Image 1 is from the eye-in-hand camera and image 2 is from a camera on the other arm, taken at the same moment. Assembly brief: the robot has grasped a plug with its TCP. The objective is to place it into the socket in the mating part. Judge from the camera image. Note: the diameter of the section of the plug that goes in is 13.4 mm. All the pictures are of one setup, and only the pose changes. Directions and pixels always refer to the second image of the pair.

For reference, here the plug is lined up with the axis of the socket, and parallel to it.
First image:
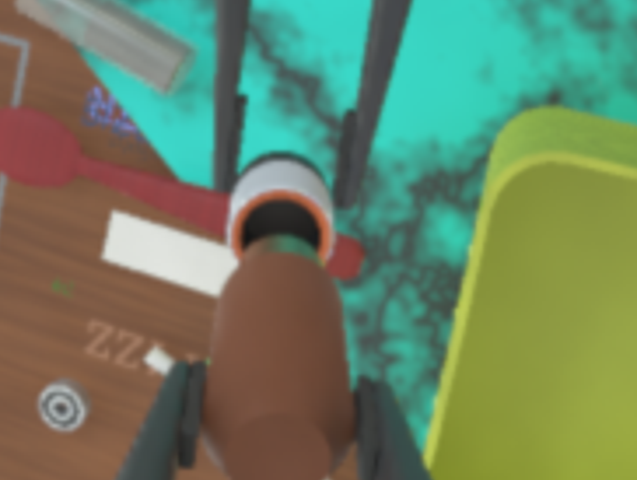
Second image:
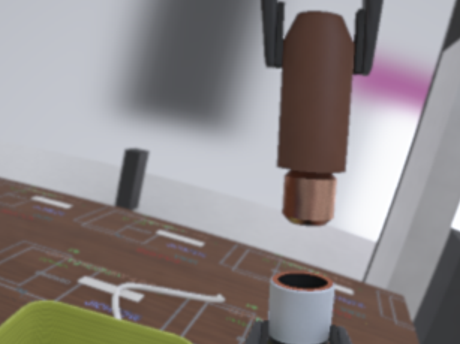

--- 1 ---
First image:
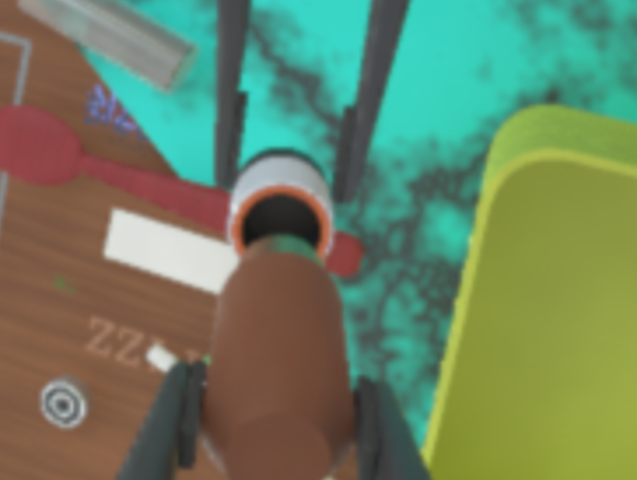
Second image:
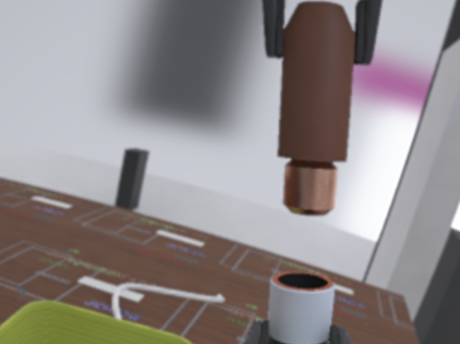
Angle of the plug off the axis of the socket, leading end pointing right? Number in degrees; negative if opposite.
0

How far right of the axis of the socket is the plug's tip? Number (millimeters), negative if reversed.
0.0

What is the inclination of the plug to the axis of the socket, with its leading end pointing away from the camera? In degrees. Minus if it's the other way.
0

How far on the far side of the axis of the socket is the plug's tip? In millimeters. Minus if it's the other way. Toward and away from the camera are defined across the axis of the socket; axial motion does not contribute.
0.0

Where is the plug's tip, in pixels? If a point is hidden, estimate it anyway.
(308, 212)

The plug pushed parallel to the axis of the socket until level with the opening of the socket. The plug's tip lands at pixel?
(303, 280)

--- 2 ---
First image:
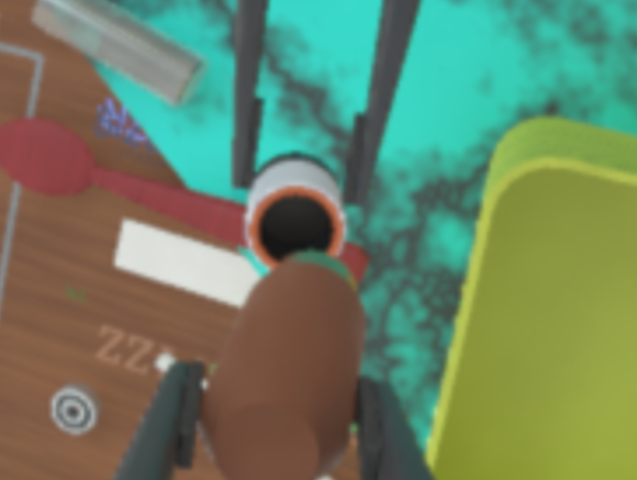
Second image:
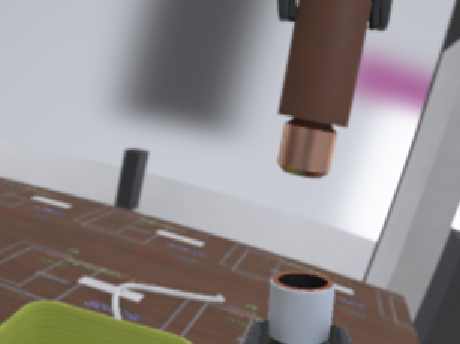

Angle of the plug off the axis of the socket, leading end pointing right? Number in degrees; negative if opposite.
-7

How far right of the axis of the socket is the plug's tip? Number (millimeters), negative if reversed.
-2.2

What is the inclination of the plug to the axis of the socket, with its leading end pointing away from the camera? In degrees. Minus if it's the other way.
+1

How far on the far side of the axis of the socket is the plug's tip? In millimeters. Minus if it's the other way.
-0.4

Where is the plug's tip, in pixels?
(302, 174)

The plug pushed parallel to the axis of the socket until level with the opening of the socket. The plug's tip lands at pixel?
(294, 280)

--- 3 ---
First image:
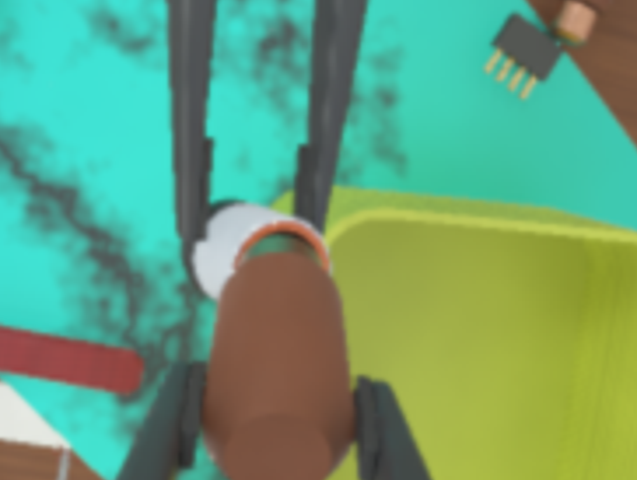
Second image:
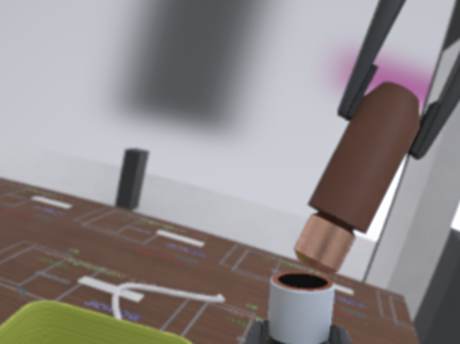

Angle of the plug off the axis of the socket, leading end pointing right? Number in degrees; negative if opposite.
-22

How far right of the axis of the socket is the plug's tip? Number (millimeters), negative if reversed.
+2.3

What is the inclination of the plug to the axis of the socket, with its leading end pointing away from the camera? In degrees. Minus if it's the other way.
-14

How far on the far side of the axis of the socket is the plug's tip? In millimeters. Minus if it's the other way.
-0.7

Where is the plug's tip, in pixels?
(312, 266)

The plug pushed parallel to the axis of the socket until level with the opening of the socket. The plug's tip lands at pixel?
(311, 282)

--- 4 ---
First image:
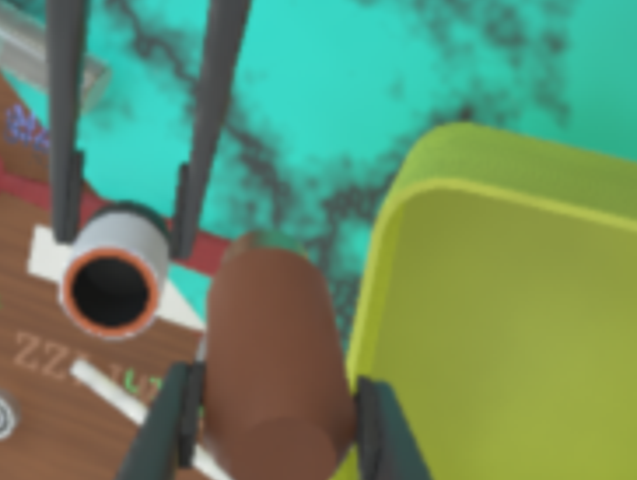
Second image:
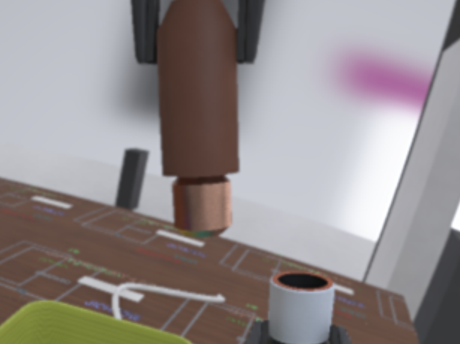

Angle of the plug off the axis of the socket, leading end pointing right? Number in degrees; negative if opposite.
+3

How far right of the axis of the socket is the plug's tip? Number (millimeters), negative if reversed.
-25.1

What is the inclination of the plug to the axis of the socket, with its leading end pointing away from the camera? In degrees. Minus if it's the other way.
0

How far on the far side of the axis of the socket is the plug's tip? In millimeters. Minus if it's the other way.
-13.2

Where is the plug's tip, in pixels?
(203, 233)

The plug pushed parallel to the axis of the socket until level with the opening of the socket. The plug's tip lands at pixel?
(203, 293)

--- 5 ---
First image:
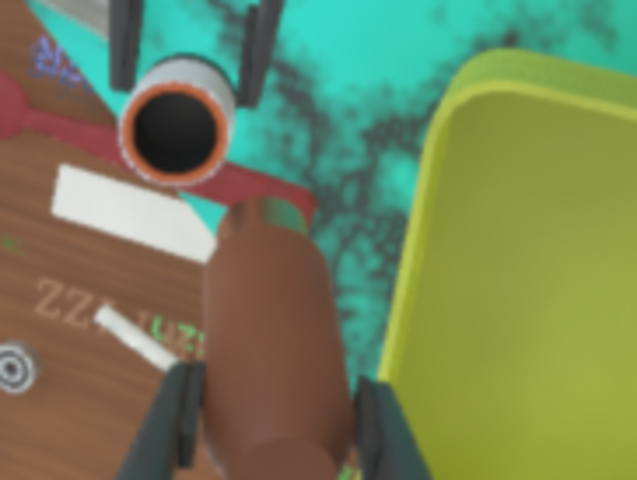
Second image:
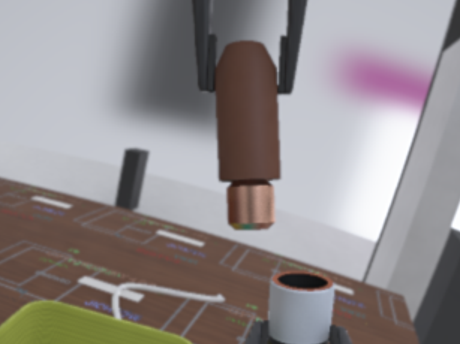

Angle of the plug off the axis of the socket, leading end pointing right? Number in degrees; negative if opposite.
+5

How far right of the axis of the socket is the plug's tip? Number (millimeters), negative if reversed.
-14.8

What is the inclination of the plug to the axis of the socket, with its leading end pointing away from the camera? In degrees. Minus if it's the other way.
-10

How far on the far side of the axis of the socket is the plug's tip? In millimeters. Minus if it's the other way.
+10.0

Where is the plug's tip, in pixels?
(251, 229)

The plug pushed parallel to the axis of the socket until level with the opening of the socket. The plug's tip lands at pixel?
(250, 266)
